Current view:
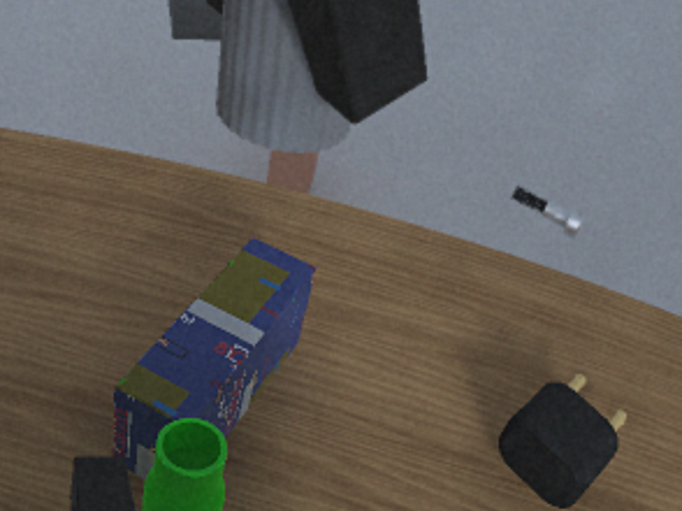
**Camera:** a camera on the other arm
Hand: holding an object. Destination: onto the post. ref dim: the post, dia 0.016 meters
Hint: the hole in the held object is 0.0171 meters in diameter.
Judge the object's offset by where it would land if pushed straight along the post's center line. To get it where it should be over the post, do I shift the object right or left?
left

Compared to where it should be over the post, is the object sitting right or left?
right

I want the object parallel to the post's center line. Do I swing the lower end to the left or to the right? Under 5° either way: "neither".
neither

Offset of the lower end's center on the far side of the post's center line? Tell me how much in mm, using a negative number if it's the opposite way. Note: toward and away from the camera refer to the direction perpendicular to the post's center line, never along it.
3.2
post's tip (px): [191, 445]
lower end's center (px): [283, 114]
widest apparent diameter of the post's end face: 72 px
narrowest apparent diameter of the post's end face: 58 px
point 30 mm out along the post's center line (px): [205, 356]
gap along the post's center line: 83.8 mm
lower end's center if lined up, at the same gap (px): [233, 118]
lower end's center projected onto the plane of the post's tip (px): [226, 440]
